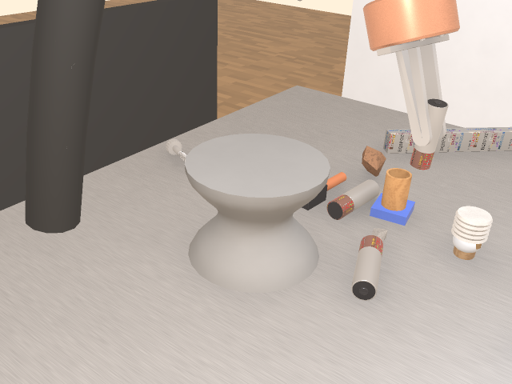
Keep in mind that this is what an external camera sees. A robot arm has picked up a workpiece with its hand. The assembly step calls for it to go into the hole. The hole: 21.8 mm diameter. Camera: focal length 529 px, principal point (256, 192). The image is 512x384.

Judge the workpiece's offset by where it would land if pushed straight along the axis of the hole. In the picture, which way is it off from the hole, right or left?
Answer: right

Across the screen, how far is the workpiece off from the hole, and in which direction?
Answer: 18.6 mm to the right

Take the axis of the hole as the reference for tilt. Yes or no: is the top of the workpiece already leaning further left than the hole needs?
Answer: no

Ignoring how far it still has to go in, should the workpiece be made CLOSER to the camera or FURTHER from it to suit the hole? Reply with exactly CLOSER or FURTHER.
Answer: CLOSER

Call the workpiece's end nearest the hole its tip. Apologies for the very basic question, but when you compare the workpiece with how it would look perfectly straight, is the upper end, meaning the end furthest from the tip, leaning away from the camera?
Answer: No

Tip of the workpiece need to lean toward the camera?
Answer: Yes
